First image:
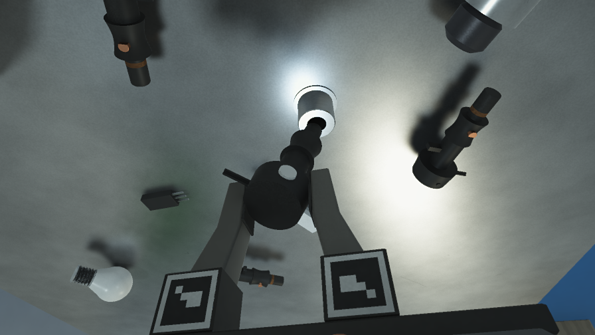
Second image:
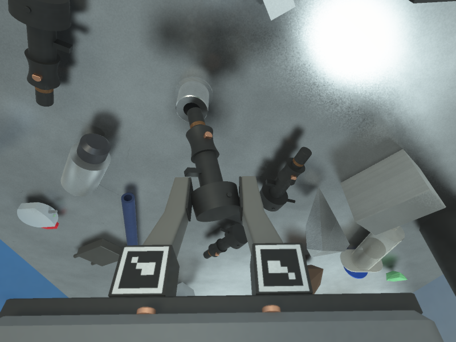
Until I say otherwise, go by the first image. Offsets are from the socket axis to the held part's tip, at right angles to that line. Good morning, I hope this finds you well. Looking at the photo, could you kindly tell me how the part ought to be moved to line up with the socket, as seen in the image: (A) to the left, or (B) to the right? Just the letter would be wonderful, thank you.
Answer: B

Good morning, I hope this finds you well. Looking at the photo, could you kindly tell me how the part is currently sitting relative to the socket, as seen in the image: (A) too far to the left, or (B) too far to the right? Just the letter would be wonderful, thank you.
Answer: A

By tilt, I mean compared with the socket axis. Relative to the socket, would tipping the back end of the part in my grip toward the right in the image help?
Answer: Yes

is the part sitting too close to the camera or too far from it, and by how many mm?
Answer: too far from the camera, 0.9 mm

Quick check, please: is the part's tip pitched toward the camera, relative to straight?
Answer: No
